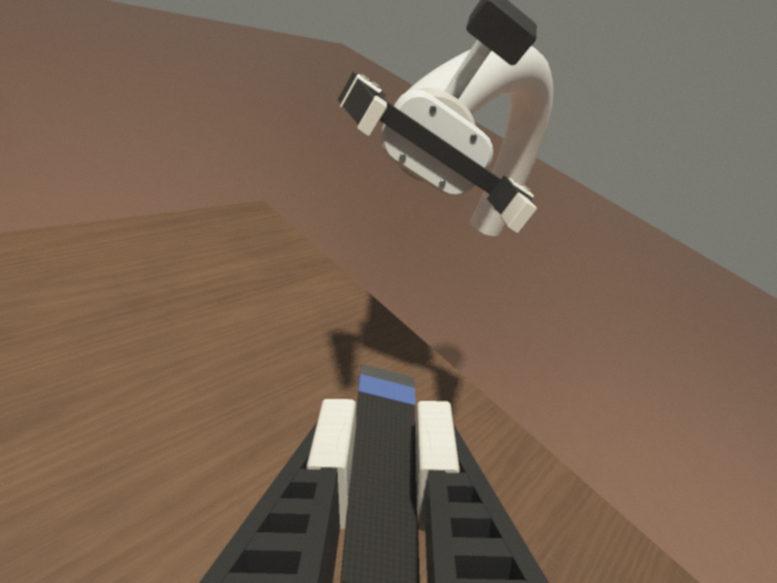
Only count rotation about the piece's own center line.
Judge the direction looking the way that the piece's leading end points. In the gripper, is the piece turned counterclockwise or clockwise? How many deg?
19° clockwise
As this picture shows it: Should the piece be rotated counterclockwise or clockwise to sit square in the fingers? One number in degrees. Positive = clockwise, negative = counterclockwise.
-19
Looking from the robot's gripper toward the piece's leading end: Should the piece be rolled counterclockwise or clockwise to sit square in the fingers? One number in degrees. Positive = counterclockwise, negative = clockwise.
19
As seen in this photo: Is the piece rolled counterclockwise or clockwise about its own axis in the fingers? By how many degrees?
19° clockwise
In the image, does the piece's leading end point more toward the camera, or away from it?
away
